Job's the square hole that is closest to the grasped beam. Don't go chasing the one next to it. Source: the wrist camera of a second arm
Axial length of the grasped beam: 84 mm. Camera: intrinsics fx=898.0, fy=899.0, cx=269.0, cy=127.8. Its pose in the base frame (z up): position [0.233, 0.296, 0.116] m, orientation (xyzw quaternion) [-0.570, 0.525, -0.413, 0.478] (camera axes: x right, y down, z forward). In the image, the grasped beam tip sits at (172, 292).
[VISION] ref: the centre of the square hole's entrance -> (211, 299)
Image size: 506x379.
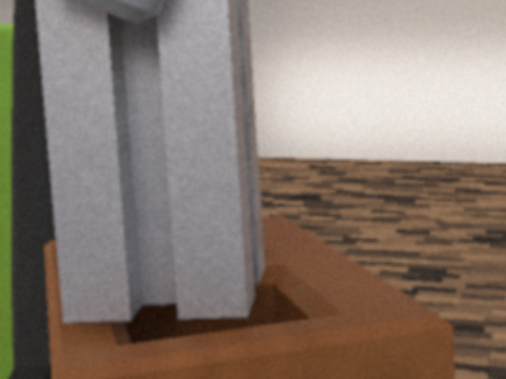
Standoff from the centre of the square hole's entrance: 1.5 mm
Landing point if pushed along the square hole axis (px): (173, 304)
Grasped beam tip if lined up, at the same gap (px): (210, 287)

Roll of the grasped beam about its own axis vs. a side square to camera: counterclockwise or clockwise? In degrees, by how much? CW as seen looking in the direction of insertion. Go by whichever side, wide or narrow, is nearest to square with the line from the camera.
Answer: 12.2° clockwise

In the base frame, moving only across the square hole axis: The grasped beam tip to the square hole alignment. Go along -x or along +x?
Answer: +x

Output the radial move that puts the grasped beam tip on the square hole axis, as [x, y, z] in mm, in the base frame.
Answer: [1.7, -4.3, 0.0]

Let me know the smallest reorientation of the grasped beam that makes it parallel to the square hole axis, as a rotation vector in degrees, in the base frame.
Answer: [0, 0, 0]

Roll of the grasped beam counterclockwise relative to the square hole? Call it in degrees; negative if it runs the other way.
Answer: -19.7

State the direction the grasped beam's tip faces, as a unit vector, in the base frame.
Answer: [-0.10, -0.04, -0.99]
